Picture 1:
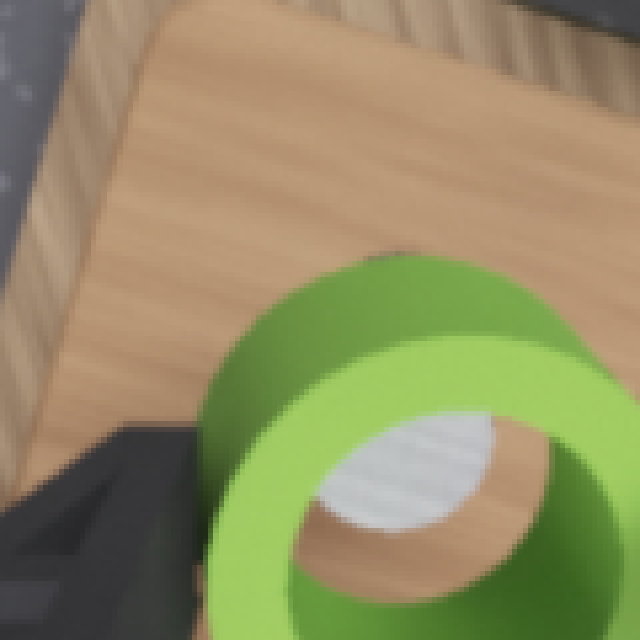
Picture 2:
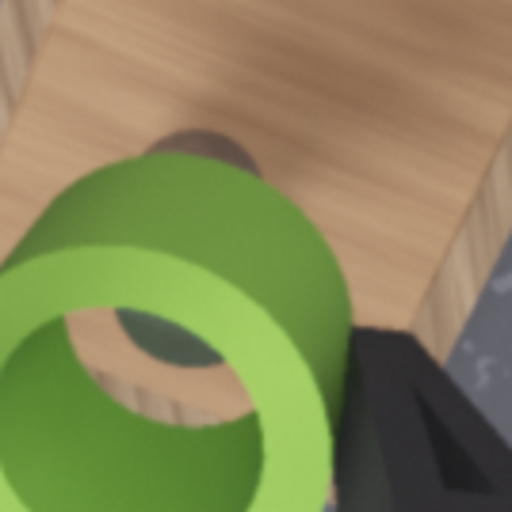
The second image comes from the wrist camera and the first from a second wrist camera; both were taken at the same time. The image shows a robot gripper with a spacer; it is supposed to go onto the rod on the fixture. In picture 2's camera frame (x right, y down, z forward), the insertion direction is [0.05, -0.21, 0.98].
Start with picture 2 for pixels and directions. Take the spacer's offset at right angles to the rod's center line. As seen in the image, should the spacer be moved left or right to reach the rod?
Right
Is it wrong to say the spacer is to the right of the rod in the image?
Yes
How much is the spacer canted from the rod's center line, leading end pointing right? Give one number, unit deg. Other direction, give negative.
10
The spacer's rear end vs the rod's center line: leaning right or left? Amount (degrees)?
10° left
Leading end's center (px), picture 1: (404, 463)
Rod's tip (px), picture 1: (392, 435)
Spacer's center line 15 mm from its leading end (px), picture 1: (441, 542)
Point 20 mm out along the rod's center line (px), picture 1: (383, 540)
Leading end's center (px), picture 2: (180, 317)
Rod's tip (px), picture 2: (192, 294)
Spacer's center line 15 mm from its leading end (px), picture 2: (141, 400)
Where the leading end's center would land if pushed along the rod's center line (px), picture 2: (181, 291)
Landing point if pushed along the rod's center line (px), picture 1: (406, 438)
